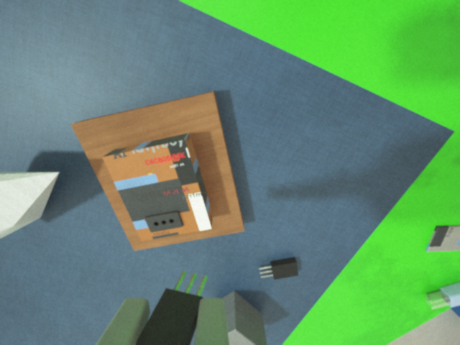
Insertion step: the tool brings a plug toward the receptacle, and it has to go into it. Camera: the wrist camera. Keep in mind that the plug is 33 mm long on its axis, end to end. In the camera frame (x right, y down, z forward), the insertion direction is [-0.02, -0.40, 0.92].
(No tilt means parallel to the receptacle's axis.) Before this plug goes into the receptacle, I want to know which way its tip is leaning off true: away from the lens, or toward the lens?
Toward the lens
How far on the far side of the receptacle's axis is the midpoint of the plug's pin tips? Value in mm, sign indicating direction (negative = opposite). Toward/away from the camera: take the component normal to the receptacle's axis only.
-10
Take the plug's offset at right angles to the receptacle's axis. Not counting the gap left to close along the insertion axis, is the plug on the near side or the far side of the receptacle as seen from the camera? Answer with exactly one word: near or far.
near
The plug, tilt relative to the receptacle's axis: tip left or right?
right
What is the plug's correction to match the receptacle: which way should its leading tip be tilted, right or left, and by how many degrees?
Left, 13 degrees
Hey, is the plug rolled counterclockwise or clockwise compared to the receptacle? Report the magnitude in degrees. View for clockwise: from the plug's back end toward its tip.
12 degrees clockwise
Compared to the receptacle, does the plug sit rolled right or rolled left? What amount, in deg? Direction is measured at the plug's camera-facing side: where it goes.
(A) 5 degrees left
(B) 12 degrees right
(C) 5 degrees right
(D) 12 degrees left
B
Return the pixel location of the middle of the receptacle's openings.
(163, 222)
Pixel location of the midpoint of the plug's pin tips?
(194, 274)
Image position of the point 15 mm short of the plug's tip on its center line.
(180, 306)
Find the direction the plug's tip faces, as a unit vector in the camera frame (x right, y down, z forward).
[0.24, -0.42, 0.88]
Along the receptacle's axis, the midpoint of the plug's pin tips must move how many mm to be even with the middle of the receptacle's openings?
42 mm
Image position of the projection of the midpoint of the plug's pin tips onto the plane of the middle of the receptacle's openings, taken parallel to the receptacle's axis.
(203, 220)
